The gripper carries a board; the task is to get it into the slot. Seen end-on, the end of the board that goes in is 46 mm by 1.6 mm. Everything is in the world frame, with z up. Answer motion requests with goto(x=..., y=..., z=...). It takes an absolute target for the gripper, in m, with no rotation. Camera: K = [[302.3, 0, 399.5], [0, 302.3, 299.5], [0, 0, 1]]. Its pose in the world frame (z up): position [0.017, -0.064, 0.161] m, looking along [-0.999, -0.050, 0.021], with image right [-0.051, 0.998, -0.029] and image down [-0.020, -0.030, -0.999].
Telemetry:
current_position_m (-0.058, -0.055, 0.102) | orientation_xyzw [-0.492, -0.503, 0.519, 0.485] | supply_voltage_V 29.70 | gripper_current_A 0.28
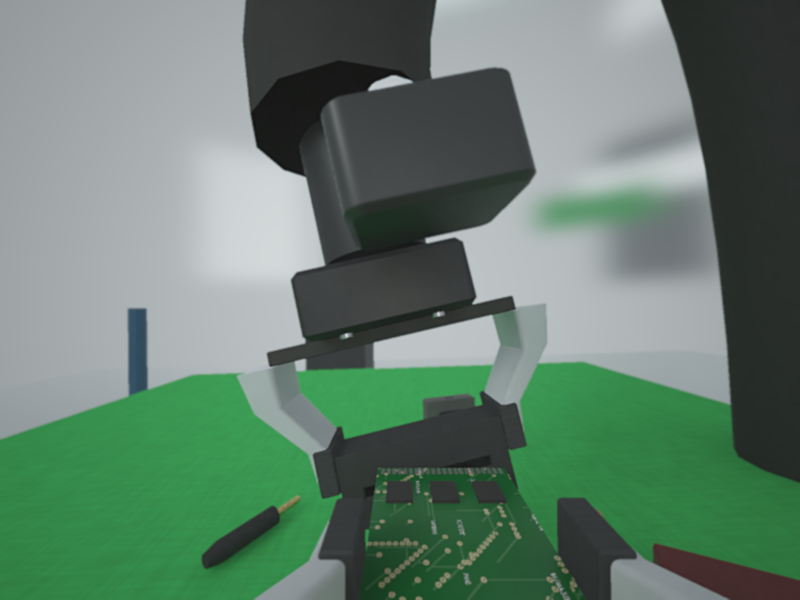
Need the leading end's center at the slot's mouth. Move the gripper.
goto(x=-0.059, y=-0.059, z=0.099)
